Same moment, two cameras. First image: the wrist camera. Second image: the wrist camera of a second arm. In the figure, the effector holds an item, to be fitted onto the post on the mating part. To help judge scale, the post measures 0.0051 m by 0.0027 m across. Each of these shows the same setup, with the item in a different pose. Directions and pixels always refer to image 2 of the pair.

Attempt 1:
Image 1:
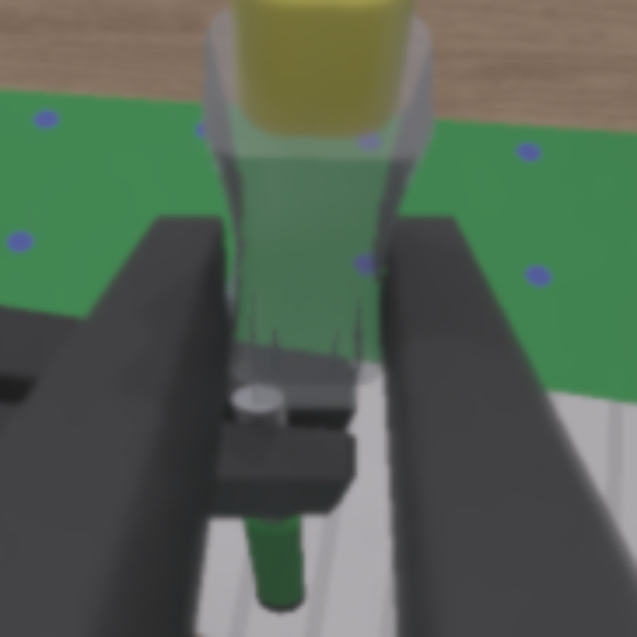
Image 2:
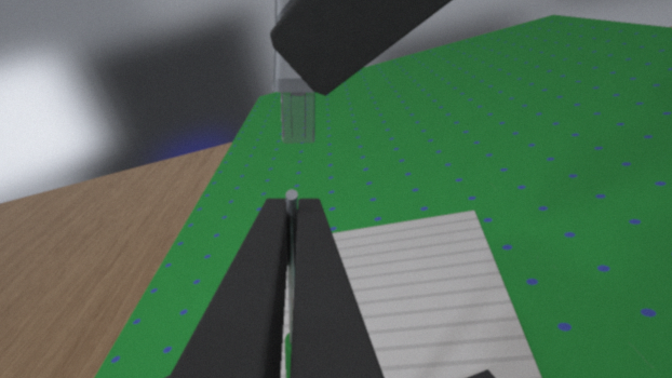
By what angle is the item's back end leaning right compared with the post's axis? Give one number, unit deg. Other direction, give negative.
0
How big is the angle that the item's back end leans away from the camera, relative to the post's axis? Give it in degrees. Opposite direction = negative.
1
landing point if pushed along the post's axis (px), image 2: [298, 185]
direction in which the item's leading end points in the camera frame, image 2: [0.00, 0.86, 0.51]

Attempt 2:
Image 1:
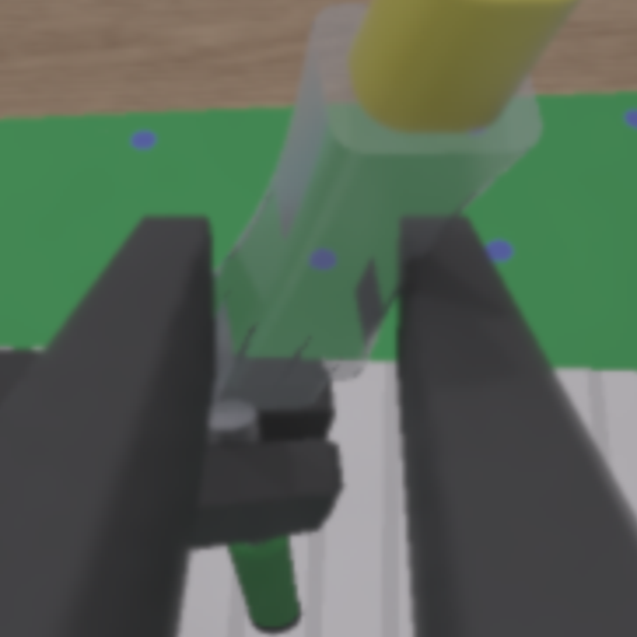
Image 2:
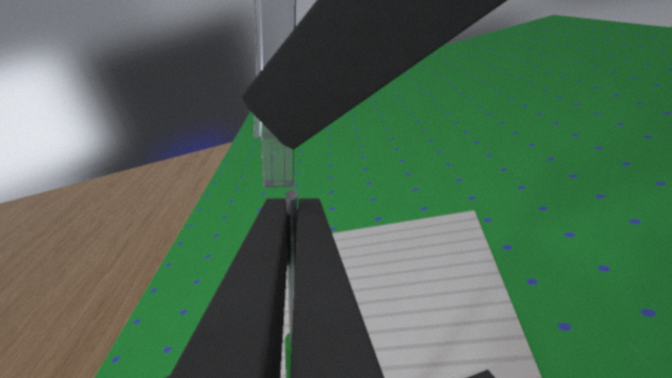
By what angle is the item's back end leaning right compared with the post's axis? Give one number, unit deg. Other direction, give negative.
1
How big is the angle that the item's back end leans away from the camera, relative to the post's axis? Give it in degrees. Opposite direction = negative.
15
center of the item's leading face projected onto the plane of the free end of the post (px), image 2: [278, 188]
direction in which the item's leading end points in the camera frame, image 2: [0.00, 0.96, 0.29]

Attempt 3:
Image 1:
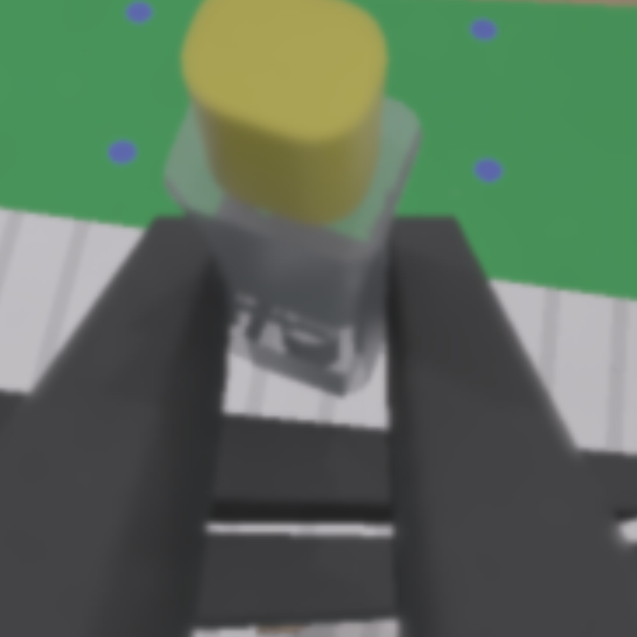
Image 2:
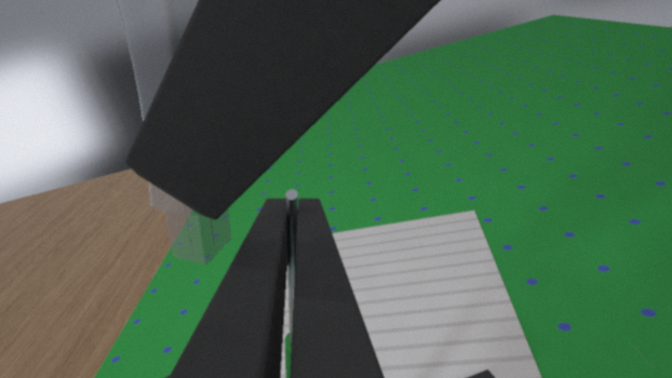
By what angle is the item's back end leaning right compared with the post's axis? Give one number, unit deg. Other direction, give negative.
0
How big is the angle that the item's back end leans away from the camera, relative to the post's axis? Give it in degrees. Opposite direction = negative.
0
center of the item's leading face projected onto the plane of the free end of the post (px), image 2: [203, 250]
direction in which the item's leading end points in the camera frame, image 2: [0.00, 0.85, 0.53]

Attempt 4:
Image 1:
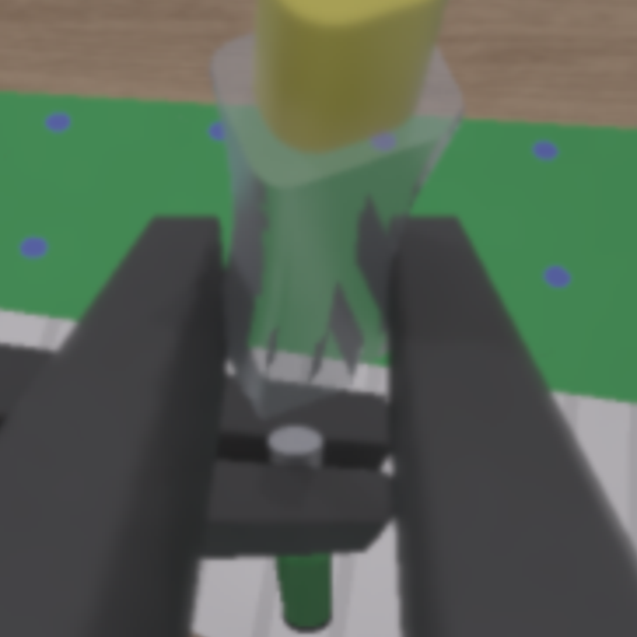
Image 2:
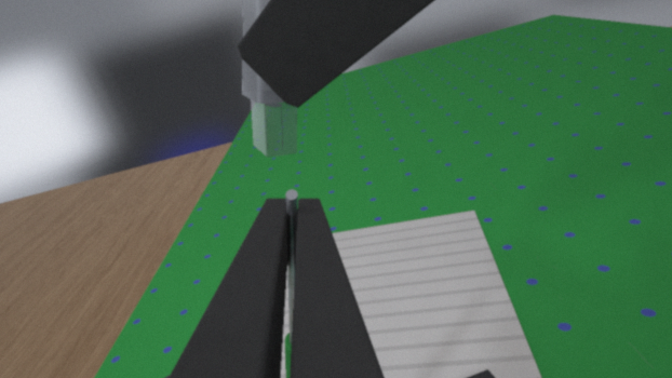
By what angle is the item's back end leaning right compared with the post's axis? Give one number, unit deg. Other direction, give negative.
0
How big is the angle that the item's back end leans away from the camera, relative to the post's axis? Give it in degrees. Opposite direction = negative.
4
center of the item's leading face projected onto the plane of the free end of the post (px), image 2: [276, 194]
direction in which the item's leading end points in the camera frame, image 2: [0.00, 0.88, 0.47]

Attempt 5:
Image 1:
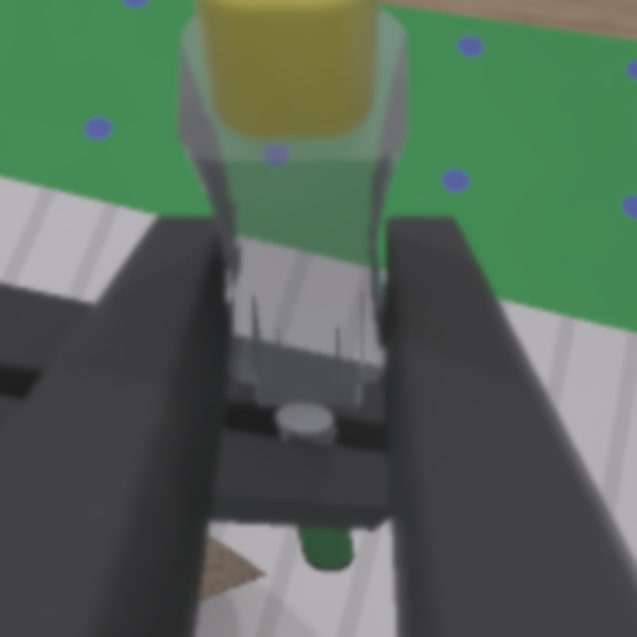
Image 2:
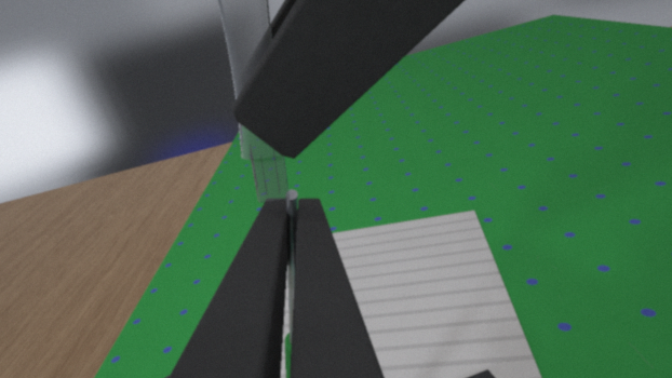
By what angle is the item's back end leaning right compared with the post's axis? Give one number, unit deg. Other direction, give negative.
-6
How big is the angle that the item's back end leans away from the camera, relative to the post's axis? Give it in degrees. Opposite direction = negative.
0
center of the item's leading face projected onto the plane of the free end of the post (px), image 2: [273, 194]
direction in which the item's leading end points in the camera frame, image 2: [0.10, 0.84, 0.53]

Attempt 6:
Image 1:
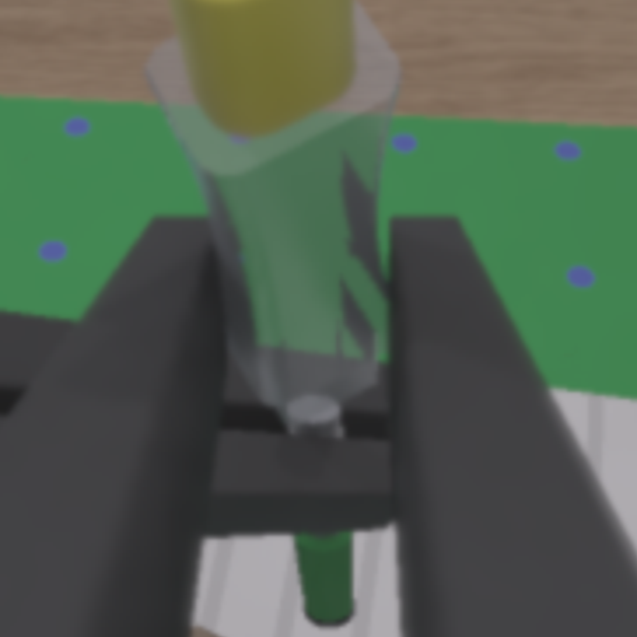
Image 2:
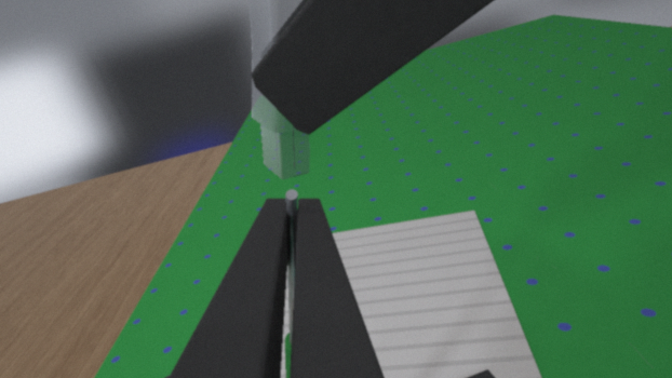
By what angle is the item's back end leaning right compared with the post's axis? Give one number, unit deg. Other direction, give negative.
-1
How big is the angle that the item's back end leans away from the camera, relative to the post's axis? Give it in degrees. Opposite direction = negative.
-2
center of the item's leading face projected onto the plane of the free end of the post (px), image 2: [286, 193]
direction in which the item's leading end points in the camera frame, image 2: [0.02, 0.83, 0.56]
